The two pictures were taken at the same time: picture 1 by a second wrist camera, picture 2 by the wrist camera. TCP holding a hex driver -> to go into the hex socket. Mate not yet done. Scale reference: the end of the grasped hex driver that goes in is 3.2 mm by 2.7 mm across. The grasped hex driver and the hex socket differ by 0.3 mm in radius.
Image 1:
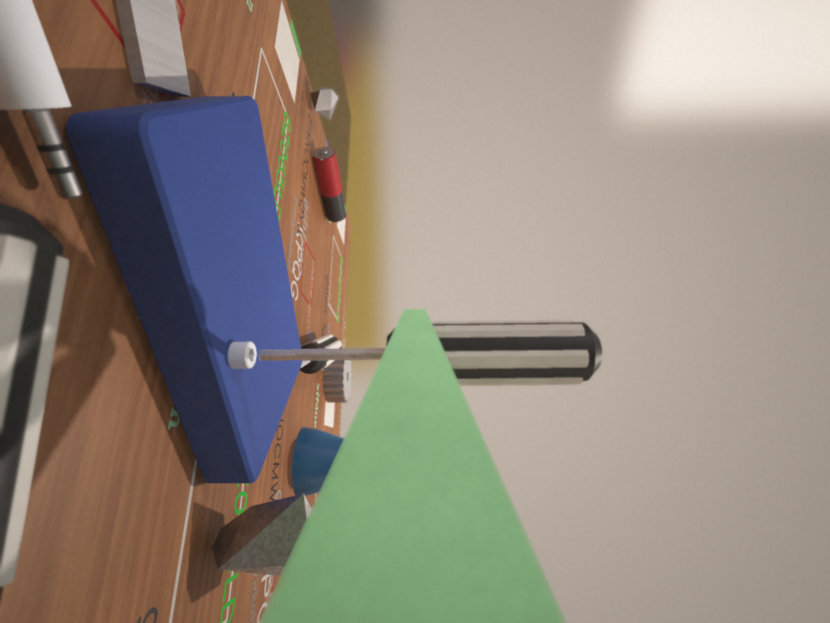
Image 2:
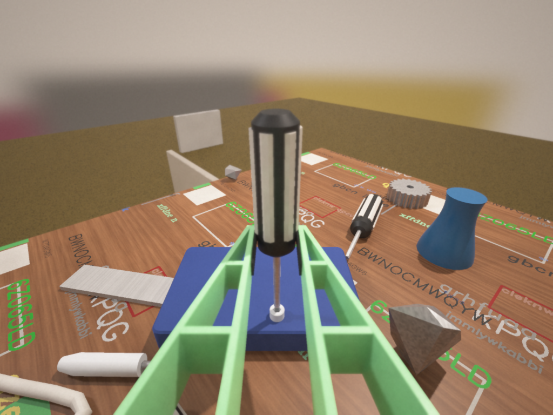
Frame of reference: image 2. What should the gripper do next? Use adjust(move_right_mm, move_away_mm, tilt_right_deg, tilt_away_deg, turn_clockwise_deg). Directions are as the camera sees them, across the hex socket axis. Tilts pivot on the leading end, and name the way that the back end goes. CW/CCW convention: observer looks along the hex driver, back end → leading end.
adjust(0.0, 0.1, 0, 0, 0)
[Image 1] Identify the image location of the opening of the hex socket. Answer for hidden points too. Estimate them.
[251, 355]
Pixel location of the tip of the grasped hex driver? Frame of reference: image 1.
[260, 355]
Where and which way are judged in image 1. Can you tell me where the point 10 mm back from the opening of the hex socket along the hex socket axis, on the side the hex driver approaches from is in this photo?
[289, 354]
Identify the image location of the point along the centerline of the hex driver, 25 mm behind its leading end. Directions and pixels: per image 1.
[353, 354]
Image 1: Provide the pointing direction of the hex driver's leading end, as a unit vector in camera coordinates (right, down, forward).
[-1.00, 0.01, 0.01]
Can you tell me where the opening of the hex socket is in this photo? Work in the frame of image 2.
[277, 309]
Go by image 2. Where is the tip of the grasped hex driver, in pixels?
[277, 305]
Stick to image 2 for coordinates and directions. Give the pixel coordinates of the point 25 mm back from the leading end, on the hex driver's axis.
[276, 266]
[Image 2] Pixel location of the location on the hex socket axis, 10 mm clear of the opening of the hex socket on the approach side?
[277, 294]
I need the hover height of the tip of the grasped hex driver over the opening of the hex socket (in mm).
2.4
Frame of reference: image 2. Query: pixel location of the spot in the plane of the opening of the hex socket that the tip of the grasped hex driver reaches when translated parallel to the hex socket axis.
[277, 309]
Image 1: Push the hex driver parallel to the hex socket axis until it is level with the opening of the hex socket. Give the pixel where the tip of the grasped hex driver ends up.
[251, 355]
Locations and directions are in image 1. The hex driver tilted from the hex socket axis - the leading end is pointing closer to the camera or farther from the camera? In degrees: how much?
0°
